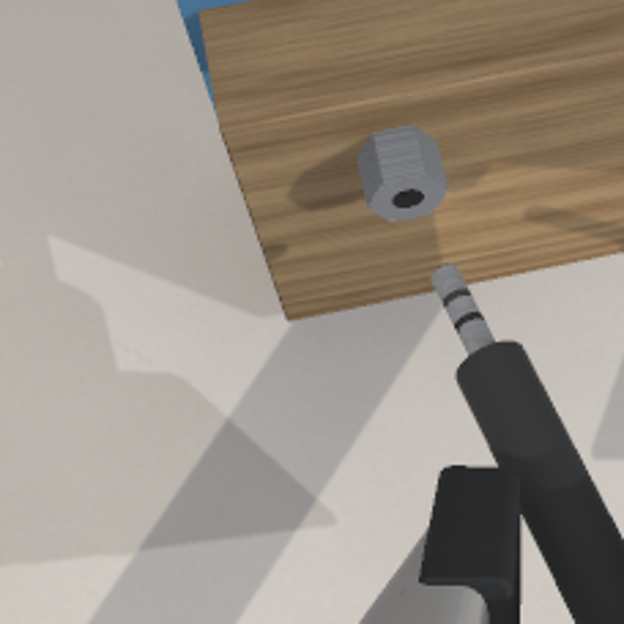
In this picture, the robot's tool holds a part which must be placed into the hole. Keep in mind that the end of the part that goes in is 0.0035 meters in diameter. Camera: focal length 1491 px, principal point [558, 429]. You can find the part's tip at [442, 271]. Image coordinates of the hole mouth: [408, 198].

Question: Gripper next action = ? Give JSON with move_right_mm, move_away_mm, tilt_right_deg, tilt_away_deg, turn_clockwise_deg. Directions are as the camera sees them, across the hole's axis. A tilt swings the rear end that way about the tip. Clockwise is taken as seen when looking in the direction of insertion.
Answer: {"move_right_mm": -2.0, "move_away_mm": -4.9, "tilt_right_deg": -11, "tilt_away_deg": 3, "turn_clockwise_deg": 0}
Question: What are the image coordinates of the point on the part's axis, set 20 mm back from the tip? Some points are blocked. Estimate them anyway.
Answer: [511, 406]
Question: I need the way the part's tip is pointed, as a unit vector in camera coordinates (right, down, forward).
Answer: [-0.42, -0.80, 0.43]
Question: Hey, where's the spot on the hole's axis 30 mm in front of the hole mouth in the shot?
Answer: [461, 426]
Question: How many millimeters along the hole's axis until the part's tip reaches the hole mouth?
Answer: 7.6 mm
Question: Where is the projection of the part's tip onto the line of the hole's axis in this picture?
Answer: [420, 253]
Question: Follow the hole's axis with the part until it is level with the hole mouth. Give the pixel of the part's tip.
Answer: [430, 217]
